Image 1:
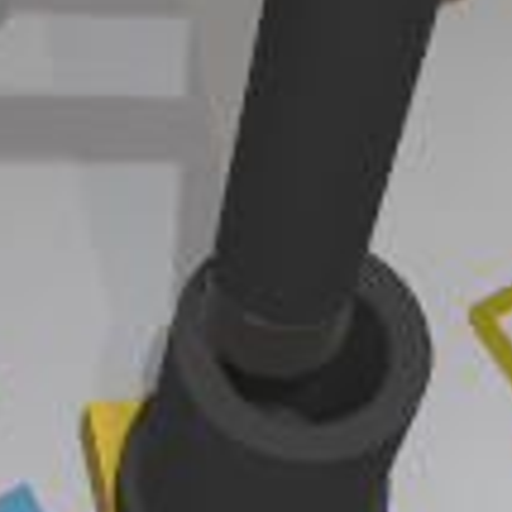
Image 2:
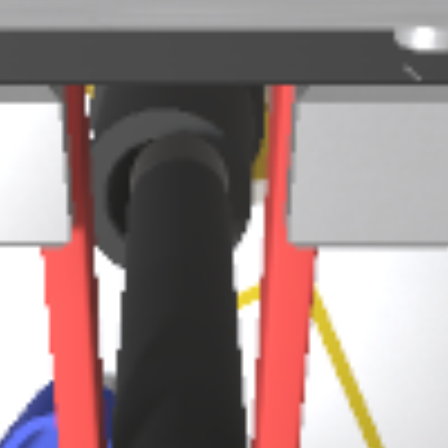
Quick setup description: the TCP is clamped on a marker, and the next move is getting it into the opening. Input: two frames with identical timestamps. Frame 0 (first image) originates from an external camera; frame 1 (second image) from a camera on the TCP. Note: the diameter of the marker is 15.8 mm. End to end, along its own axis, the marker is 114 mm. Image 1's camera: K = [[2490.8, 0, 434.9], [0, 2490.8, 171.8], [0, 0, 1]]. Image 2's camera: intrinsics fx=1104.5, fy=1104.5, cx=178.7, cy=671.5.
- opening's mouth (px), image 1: [303, 342]
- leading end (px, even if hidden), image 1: [272, 320]
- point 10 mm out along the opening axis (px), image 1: [319, 297]
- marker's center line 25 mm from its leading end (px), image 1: [305, 188]
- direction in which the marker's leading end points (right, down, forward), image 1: [-0.18, 0.58, 0.79]
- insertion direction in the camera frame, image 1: [-0.21, 0.53, 0.82]
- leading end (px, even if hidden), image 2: [179, 181]
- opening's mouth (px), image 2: [165, 201]
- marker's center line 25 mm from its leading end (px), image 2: [179, 250]
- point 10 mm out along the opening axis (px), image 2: [161, 228]
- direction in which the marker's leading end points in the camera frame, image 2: [0.00, -0.71, 0.70]
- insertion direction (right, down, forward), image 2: [0.05, -0.73, 0.68]
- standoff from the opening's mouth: 0.6 mm
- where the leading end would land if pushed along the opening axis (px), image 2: [179, 180]
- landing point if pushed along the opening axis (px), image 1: [271, 322]

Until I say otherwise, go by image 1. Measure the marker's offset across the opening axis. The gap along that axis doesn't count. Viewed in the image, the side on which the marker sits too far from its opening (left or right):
Left

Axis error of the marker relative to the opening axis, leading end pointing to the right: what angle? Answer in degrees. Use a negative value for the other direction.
+2

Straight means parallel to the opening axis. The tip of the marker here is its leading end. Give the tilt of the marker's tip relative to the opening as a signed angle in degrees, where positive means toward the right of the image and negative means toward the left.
+2°

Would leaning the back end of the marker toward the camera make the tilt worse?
No

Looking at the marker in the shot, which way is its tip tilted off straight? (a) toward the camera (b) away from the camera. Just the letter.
a

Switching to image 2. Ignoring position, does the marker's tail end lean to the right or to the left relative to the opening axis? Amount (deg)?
right, 3°

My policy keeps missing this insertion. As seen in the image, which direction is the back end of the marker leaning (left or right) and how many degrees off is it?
Right, 3 degrees
